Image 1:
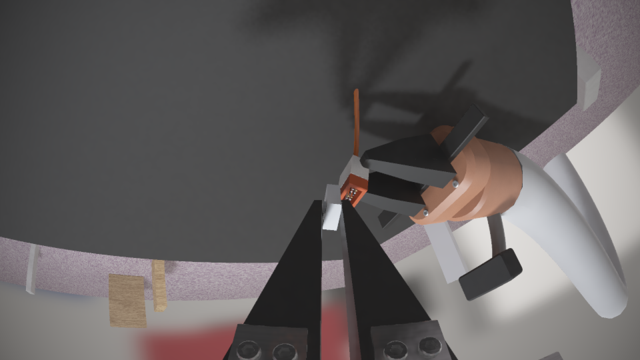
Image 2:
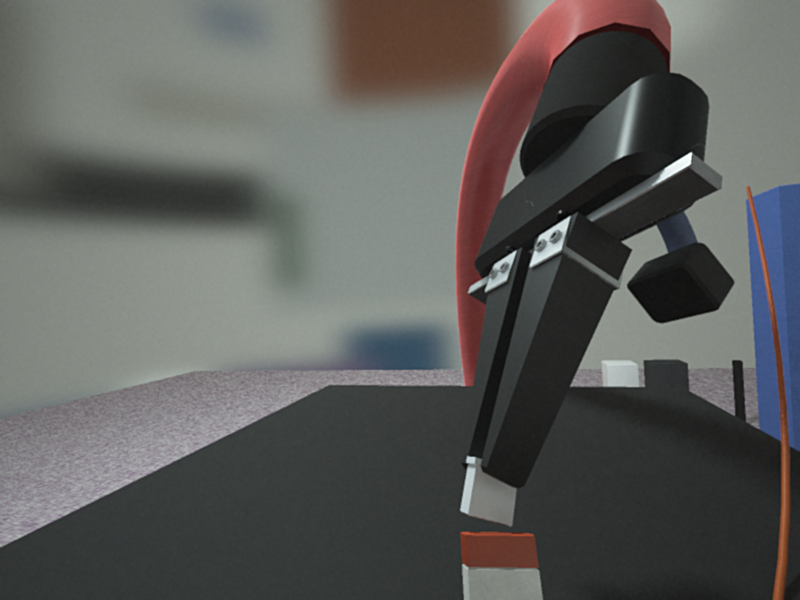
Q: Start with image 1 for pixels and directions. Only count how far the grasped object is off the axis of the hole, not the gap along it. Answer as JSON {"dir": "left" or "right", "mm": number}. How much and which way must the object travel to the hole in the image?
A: {"dir": "right", "mm": 10}
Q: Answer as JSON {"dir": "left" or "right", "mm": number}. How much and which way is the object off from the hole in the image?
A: {"dir": "left", "mm": 10}
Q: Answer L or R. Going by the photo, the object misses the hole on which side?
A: L
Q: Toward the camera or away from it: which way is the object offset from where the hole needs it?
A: Toward
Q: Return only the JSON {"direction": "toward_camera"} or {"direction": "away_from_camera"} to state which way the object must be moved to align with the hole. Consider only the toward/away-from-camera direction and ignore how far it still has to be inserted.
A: {"direction": "away_from_camera"}
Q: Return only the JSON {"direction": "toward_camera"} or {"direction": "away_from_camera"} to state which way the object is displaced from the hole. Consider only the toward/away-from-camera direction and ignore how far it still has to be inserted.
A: {"direction": "toward_camera"}
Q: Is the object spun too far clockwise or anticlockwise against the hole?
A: anticlockwise
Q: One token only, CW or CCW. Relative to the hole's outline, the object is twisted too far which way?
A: CCW
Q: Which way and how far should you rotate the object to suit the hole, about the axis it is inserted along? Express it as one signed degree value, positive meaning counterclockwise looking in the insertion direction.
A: -14.0°
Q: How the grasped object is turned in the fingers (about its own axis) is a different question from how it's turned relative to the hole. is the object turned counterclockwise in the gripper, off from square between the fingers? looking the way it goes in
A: no
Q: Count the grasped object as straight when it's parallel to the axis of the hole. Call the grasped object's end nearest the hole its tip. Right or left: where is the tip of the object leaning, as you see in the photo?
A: left
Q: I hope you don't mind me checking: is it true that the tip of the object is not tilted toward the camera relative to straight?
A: Yes
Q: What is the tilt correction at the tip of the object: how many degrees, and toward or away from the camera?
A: 11.7° toward the camera
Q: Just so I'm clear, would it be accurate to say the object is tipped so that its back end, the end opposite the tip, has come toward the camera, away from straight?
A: Yes
